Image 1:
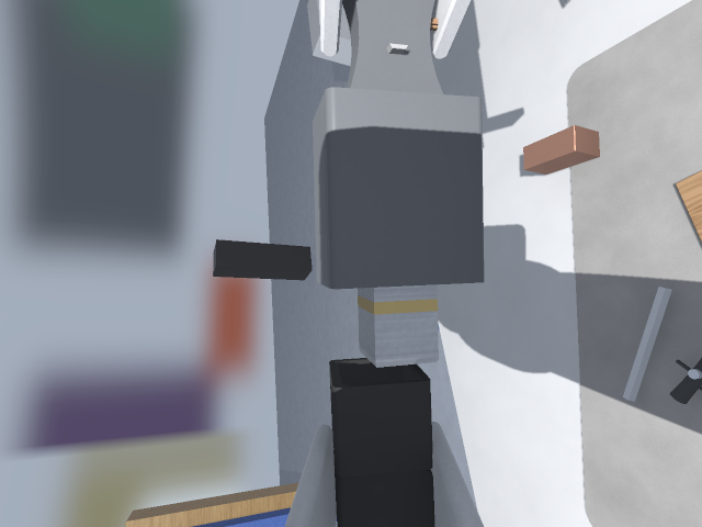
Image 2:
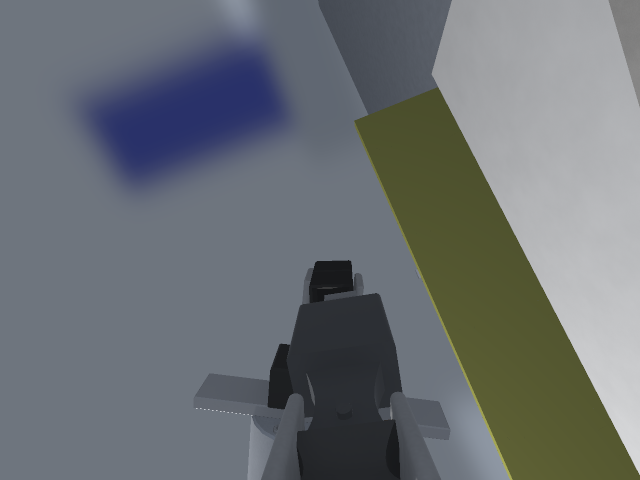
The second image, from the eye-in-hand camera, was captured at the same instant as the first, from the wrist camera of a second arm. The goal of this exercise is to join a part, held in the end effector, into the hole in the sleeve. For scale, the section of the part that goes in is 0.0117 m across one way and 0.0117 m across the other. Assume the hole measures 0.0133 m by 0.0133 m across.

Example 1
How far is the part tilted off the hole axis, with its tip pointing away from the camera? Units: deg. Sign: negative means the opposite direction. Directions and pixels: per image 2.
1
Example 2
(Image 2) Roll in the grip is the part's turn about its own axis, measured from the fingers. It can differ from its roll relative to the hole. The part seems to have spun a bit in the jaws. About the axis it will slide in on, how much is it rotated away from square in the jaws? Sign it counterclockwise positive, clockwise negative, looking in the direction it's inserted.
7°
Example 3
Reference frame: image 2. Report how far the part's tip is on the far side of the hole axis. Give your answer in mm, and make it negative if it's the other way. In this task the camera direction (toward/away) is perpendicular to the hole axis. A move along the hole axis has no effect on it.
-1
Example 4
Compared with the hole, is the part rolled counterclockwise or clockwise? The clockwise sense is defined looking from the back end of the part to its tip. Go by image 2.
counterclockwise
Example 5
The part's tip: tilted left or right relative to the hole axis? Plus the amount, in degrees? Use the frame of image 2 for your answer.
left, 1°
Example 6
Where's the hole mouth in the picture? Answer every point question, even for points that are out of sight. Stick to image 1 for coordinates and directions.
[375, 369]
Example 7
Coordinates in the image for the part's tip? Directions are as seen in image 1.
[396, 356]
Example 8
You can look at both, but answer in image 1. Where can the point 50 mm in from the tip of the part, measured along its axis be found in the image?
[390, 89]
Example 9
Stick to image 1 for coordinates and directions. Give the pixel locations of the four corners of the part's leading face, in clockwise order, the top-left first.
[360, 352], [413, 348], [436, 362], [376, 367]
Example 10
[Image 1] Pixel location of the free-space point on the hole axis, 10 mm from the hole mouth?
[373, 316]
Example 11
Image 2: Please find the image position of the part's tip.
[342, 306]
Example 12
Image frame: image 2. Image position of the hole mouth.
[331, 305]
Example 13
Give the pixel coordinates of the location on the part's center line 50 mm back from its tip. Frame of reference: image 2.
[345, 391]
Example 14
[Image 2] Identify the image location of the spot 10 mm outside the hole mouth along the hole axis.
[330, 316]
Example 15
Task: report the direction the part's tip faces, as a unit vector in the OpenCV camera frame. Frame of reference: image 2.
[0.04, -0.23, 0.97]
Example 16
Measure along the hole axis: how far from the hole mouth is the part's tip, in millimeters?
2 mm
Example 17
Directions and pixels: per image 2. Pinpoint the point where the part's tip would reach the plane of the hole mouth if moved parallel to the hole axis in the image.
[342, 304]
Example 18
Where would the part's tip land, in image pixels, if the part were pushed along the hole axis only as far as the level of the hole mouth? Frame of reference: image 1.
[397, 367]
